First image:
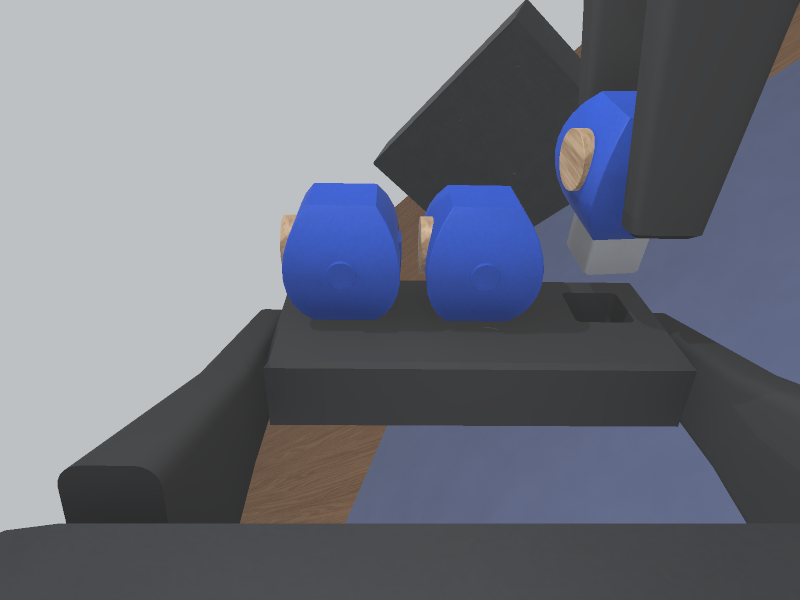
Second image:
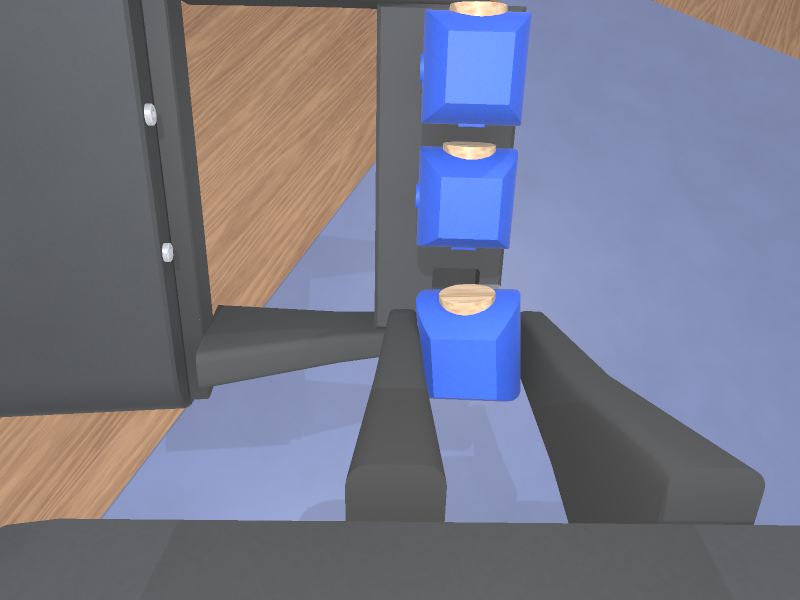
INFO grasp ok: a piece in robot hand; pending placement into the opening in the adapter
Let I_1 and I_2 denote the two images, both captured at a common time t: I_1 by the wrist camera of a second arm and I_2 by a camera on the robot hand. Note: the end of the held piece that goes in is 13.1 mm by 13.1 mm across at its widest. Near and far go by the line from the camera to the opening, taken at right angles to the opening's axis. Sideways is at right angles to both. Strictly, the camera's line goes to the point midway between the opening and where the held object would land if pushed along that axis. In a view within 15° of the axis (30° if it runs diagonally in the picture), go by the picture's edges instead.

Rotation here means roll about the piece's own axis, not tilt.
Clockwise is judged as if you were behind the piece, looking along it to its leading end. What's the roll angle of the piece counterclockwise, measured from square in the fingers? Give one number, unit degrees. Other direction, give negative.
5.7
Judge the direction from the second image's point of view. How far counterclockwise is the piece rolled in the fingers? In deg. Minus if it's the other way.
5.7
